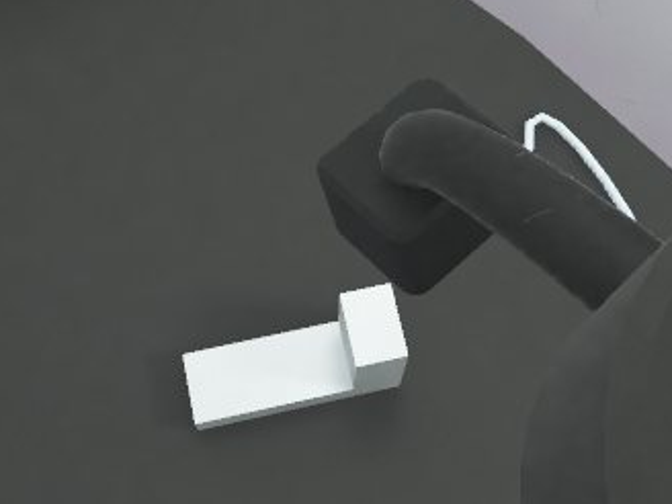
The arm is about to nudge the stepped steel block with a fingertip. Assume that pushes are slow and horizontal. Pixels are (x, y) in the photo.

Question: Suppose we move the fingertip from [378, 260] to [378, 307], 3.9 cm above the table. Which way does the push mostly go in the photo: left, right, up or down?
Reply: down

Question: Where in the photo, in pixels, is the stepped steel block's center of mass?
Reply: [323, 357]

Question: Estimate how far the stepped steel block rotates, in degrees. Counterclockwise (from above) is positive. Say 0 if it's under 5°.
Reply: -15
